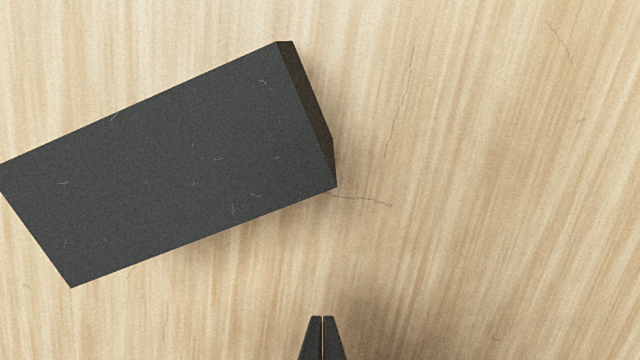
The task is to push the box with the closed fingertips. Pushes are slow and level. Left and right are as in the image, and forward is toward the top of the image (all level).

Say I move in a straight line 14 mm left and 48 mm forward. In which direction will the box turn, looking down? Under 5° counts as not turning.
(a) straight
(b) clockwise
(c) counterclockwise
c

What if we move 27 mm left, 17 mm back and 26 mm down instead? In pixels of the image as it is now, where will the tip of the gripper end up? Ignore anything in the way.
[244, 312]

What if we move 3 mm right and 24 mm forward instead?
[333, 246]
